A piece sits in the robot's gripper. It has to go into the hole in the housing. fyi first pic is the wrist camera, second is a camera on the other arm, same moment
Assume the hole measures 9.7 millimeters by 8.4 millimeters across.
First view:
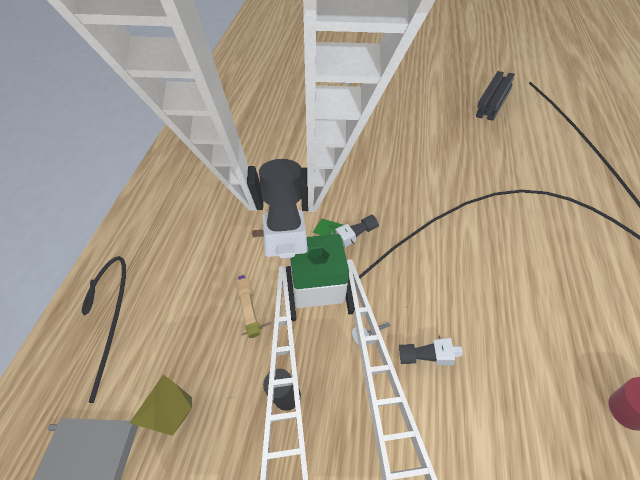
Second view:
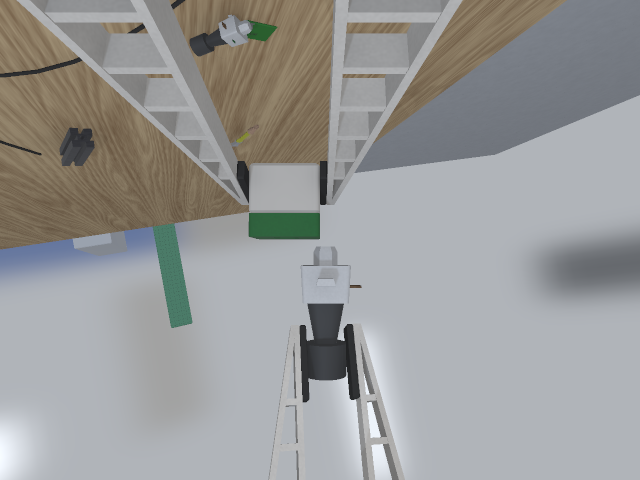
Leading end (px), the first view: [285, 253]
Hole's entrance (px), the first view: [318, 255]
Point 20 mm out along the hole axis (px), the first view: [319, 223]
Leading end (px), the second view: [325, 246]
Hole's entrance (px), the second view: [286, 237]
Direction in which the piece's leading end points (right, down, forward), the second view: [0.00, -1.00, 0.04]
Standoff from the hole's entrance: 3.0 mm
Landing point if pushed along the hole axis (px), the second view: [325, 238]
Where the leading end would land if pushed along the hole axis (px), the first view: [286, 257]
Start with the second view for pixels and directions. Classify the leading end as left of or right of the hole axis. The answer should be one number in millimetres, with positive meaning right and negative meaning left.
+13.6
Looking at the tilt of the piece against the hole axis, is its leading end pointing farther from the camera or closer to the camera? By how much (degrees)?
0°
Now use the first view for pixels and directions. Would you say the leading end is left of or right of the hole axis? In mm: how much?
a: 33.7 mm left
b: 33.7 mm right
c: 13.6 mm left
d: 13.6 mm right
c
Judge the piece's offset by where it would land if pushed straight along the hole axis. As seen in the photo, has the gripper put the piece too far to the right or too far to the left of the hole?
It has put it too far to the left.
